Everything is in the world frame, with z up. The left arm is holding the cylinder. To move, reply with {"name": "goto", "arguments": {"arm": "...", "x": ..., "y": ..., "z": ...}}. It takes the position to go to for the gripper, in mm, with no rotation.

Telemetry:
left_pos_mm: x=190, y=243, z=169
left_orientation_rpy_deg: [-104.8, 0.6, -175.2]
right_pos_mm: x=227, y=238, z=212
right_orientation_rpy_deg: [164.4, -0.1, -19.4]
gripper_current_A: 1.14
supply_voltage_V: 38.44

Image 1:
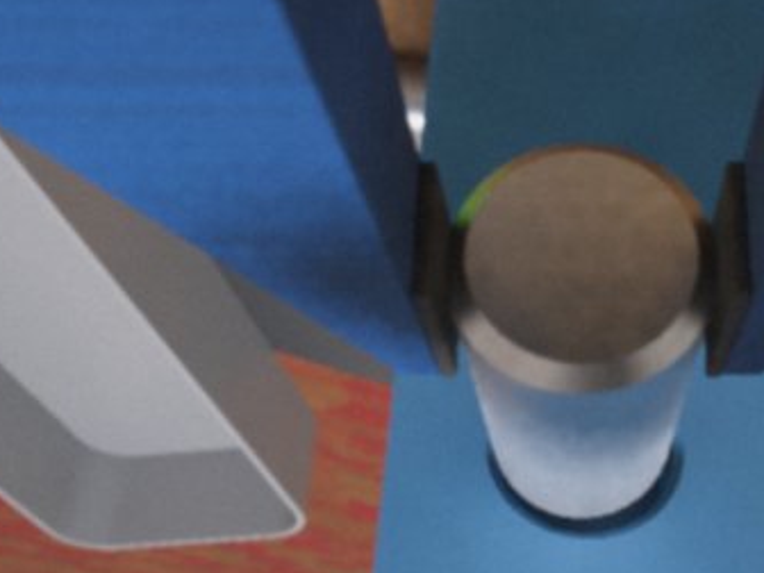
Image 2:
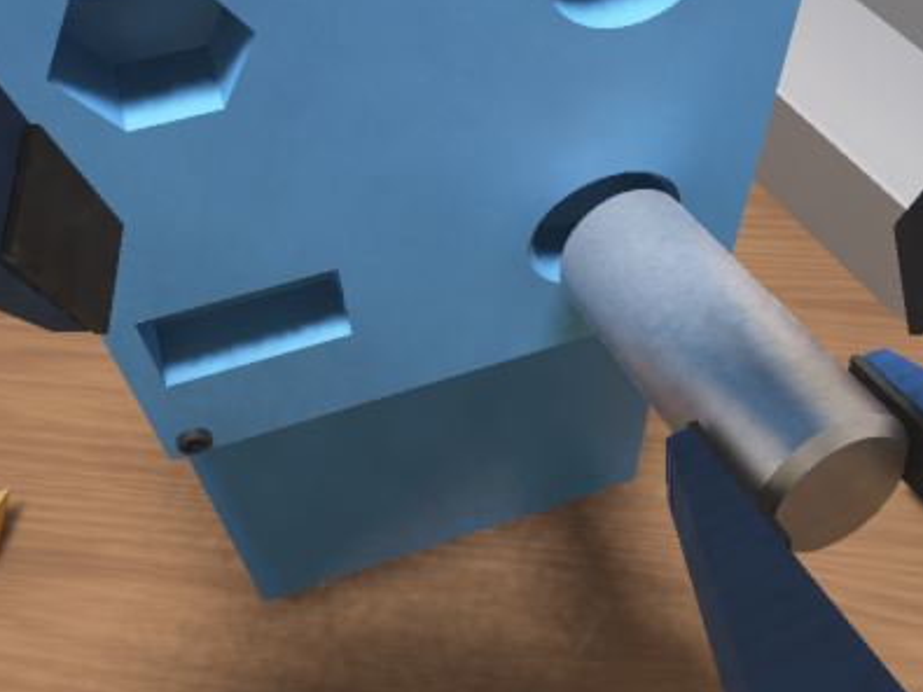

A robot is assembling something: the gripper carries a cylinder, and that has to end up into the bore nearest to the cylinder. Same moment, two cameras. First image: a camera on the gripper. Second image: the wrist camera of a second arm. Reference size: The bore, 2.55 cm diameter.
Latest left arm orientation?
[-104.8, 0.6, -175.2]
